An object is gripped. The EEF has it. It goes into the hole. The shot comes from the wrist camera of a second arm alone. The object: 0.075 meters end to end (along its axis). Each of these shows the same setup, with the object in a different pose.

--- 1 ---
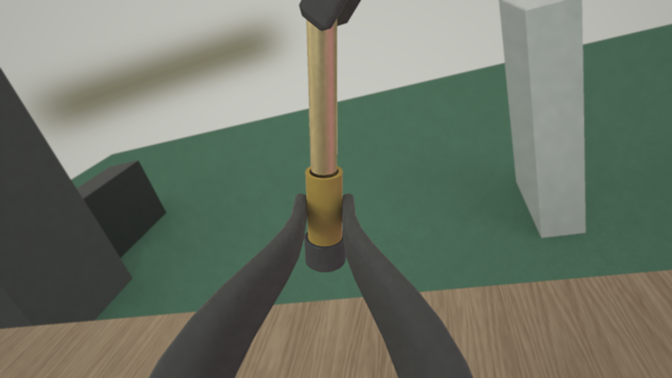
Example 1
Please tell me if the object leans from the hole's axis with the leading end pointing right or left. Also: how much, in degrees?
0°

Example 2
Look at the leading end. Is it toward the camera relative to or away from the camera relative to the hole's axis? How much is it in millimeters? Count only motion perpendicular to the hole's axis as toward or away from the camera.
0.0 mm

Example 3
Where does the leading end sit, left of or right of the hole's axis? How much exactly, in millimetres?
0.0 mm

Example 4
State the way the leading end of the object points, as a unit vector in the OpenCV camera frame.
[0.00, 0.88, 0.48]

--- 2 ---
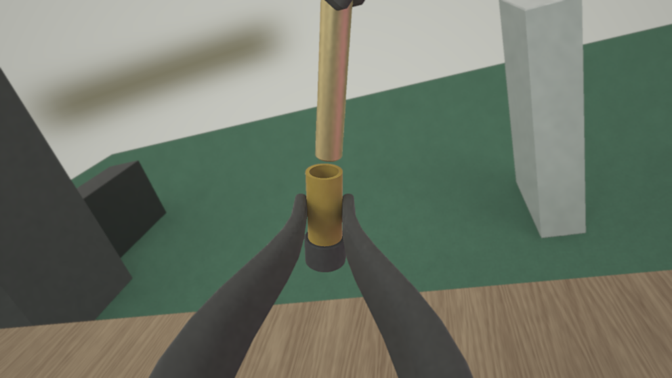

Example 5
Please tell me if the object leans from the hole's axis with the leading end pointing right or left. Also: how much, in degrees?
left, 3°

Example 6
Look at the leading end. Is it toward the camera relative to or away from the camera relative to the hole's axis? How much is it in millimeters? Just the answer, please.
toward, 0.6 mm

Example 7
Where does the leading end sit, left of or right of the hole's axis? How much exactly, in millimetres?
right, 1.6 mm

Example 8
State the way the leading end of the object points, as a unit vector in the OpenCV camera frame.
[-0.06, 0.87, 0.50]

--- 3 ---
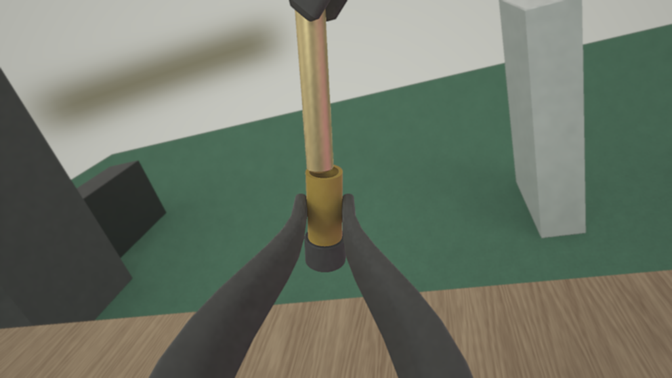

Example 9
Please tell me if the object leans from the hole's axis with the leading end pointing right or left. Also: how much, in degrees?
right, 2°

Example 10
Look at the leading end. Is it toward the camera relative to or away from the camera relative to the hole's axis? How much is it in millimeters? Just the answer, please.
toward, 2.4 mm

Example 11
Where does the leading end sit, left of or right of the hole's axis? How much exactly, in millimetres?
left, 1.3 mm

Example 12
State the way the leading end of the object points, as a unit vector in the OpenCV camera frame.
[0.05, 0.92, 0.38]

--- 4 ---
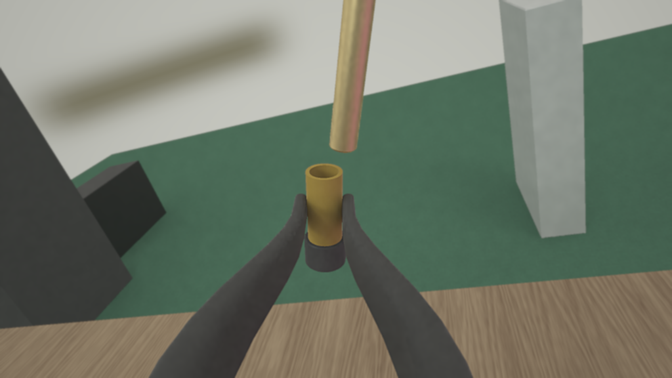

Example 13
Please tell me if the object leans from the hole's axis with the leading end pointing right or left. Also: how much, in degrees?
left, 5°

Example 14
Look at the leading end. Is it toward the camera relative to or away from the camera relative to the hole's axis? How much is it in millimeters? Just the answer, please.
toward, 2.6 mm

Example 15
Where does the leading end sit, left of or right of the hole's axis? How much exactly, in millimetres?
right, 6.5 mm

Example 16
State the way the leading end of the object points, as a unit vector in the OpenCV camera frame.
[-0.10, 0.87, 0.48]

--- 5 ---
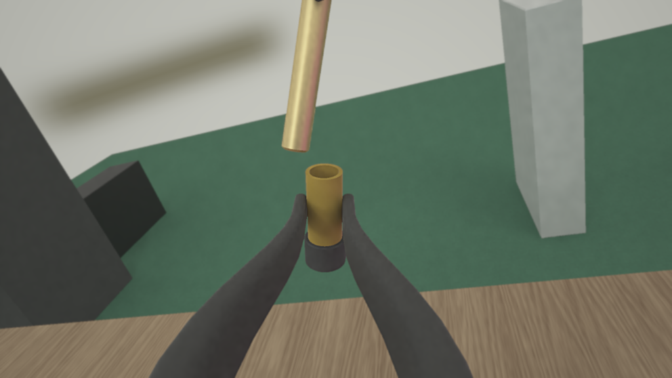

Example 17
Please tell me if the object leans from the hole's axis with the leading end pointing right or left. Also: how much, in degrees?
left, 10°

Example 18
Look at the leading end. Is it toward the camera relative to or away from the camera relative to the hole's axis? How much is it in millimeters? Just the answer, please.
toward, 2.7 mm

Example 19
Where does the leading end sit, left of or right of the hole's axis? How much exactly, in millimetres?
left, 9.6 mm

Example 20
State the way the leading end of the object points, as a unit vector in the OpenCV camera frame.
[-0.16, 0.96, 0.21]

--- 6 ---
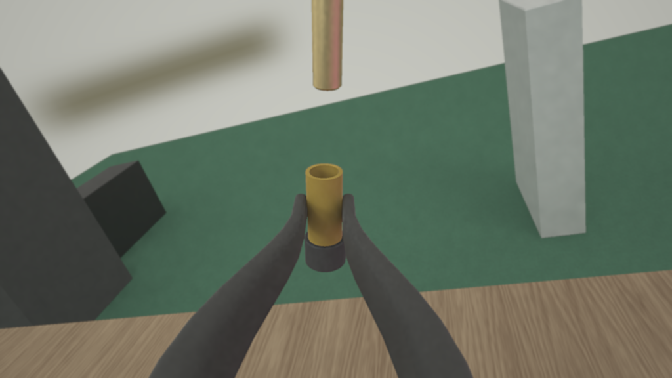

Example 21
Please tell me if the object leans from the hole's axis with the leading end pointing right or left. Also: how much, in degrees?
left, 1°

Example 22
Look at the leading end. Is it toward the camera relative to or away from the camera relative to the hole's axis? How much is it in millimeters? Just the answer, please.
toward, 0.6 mm

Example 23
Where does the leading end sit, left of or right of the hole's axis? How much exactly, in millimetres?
right, 1.4 mm

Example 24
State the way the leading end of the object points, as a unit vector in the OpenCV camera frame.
[-0.01, 0.86, 0.50]
